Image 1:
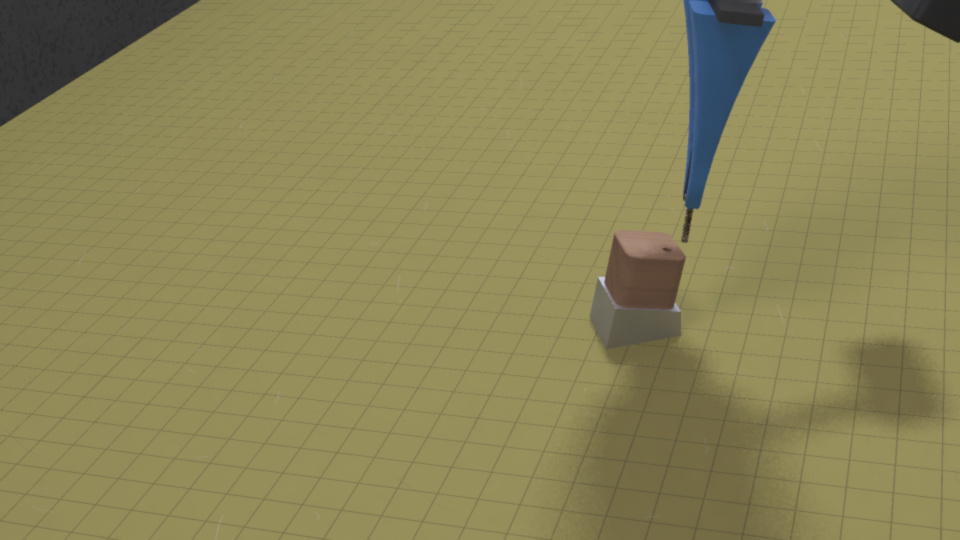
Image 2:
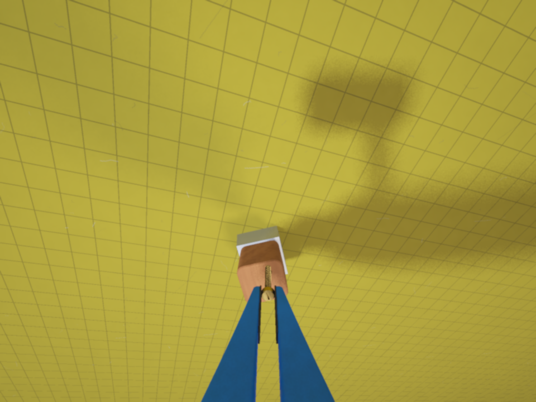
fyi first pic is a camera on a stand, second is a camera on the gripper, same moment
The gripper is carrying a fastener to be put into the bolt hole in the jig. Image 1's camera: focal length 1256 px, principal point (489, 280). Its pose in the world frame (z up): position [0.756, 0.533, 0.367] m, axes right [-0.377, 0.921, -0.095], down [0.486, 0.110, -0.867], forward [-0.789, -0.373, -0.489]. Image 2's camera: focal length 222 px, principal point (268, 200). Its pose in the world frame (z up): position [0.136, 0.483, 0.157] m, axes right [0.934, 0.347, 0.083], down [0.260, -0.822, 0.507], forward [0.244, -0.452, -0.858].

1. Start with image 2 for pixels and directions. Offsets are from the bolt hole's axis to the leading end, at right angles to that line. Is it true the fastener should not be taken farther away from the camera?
No
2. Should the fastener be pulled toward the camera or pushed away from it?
pushed
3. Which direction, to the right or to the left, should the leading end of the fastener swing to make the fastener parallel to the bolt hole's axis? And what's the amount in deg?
left, 2°
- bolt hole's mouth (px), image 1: (667, 249)
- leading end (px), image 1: (684, 241)
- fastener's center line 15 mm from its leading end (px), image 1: (688, 215)
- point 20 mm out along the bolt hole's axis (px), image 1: (675, 215)
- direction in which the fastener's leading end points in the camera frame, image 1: [-0.10, 0.90, 0.42]
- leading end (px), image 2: (268, 267)
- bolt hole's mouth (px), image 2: (268, 272)
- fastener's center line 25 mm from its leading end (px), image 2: (268, 294)
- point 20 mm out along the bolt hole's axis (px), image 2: (269, 291)
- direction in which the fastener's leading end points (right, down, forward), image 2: [0.00, -0.34, 0.94]
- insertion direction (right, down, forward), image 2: [-0.03, -0.29, 0.96]
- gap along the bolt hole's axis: 5.8 mm
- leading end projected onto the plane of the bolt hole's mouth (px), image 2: (267, 262)
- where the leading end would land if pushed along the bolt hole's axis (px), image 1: (681, 251)
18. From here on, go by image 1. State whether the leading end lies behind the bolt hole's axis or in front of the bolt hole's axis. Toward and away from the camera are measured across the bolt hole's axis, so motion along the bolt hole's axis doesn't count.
behind
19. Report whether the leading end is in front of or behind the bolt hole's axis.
behind
